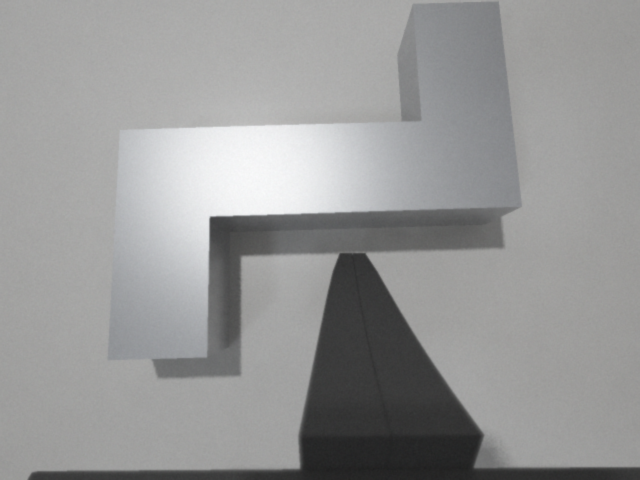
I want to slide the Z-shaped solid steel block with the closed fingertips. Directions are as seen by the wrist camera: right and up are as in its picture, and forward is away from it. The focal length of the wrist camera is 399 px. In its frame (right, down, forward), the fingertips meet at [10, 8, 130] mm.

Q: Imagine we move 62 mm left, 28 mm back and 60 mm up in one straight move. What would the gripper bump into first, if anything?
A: The Z-shaped solid steel block
